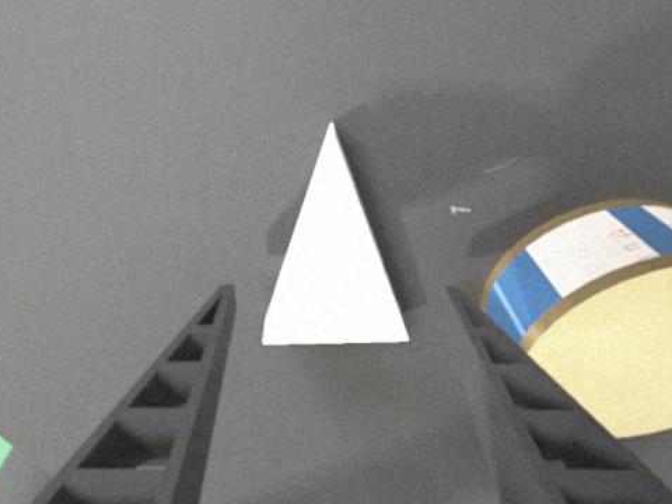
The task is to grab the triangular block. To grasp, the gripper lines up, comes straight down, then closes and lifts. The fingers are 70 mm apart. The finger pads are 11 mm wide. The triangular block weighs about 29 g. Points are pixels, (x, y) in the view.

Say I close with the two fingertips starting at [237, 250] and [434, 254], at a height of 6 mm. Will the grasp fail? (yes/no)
no
